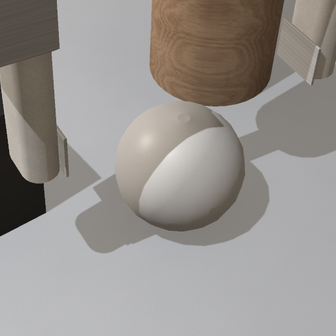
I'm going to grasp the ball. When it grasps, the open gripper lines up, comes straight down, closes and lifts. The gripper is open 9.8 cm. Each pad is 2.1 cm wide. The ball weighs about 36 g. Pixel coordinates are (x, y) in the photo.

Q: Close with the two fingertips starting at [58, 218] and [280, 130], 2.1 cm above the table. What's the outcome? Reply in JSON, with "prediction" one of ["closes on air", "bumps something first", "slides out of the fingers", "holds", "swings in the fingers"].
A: {"prediction": "holds"}
